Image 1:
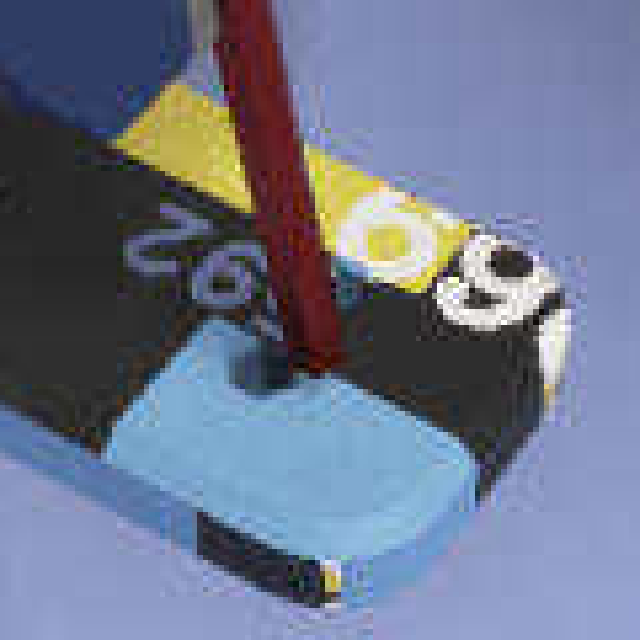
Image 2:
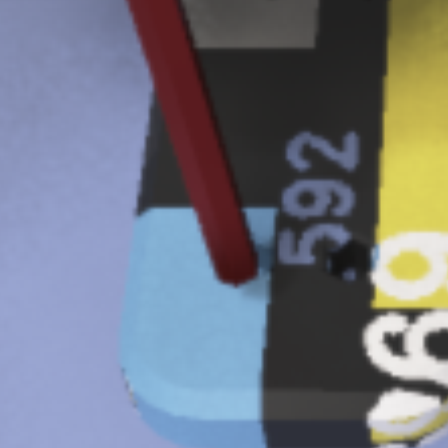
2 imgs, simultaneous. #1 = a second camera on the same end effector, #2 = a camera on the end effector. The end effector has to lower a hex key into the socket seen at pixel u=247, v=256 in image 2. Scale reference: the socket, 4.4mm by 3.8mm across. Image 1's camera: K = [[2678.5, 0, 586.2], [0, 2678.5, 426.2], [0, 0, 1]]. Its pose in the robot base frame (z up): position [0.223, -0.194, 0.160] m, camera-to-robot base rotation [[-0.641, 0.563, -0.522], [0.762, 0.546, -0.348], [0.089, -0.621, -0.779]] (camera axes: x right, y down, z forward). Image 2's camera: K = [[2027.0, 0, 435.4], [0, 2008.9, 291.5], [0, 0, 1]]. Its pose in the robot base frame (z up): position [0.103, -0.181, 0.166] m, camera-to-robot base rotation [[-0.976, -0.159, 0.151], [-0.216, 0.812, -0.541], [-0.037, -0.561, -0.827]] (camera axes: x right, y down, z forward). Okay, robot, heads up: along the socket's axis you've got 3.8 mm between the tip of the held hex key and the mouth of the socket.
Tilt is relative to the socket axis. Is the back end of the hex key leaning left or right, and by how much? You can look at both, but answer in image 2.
Left, 3.7°
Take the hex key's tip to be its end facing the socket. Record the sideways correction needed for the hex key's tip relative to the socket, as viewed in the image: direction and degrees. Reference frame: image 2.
Left, 3.7°
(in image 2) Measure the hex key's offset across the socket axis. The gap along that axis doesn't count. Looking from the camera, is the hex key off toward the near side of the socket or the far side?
Near side
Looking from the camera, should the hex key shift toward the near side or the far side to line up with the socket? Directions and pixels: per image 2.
Far side
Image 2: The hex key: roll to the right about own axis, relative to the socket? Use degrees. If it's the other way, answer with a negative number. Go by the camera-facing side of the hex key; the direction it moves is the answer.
1.9
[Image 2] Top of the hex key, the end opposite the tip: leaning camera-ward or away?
Away
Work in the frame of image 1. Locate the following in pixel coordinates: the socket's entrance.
(261, 368)
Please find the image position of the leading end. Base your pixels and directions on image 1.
(318, 357)
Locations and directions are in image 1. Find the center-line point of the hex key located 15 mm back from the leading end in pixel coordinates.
(282, 197)
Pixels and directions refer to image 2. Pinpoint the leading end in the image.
(238, 272)
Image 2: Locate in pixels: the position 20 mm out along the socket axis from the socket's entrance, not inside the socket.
(218, 106)
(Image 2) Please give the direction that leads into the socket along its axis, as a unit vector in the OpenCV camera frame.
[0.04, 0.56, 0.83]
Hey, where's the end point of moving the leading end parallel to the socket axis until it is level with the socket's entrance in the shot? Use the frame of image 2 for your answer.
(244, 297)
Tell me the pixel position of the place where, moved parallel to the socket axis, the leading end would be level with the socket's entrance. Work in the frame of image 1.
(317, 396)
